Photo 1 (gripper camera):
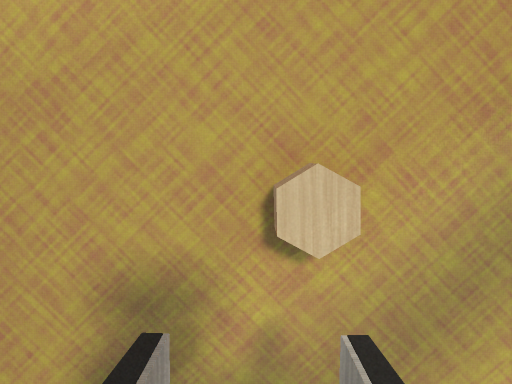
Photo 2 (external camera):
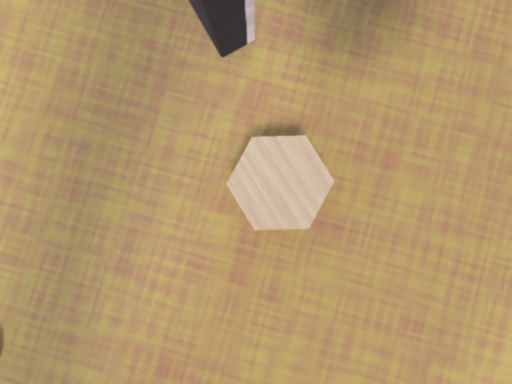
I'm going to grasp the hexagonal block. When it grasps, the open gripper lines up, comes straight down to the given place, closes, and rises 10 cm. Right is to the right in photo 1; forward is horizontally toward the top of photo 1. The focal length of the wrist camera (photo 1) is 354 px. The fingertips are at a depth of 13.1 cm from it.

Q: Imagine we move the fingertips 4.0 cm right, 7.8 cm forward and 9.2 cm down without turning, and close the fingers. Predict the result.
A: A finger catches its edge, and pushes it aside.

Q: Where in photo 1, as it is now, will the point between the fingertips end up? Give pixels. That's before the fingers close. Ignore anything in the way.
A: (320, 153)
